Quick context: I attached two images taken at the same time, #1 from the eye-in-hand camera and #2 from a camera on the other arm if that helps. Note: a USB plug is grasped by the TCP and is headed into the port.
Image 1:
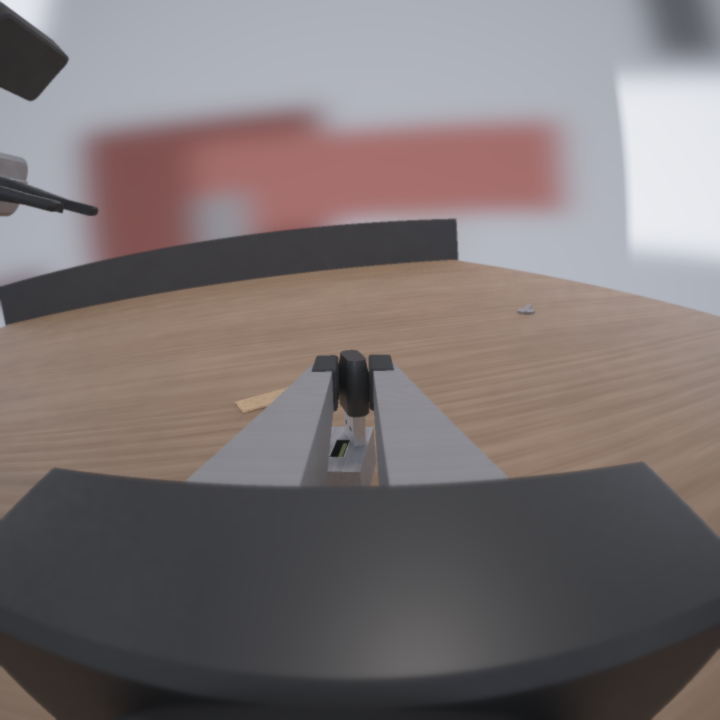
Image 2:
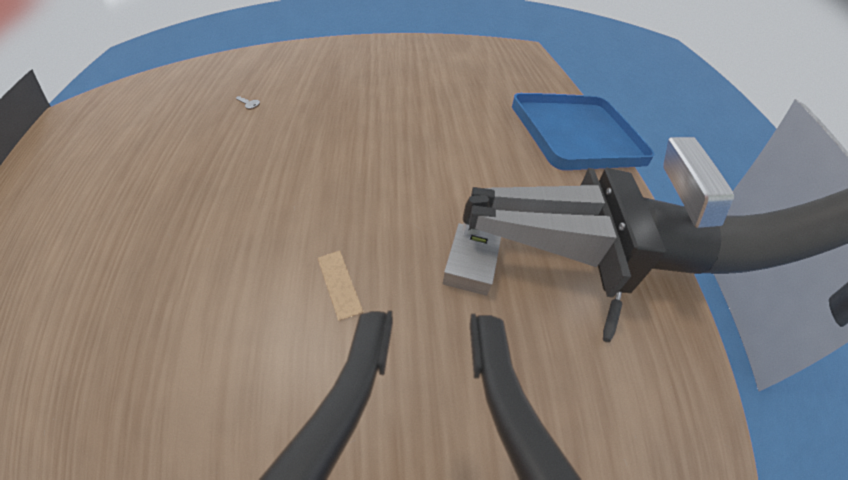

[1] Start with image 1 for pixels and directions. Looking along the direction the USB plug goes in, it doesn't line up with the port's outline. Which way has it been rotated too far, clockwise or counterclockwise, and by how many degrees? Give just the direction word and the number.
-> counterclockwise 27
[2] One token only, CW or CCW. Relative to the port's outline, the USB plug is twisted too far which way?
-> CCW
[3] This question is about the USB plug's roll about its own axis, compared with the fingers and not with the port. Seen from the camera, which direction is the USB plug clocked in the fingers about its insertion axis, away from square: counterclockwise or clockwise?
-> counterclockwise
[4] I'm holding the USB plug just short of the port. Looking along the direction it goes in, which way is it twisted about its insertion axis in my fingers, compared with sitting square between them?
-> Counterclockwise
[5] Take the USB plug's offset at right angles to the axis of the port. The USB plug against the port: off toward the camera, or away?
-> away
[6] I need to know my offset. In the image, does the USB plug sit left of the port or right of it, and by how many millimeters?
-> Right of it, 5.6 mm
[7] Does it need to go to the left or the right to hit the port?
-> left
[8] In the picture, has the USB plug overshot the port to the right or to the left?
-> It has overshot to the right.
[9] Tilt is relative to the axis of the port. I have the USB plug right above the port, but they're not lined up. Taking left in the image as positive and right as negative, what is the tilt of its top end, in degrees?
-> -4°
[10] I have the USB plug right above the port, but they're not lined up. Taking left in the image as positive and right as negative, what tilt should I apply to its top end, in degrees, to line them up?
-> 4°
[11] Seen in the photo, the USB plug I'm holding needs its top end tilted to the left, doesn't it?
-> Yes
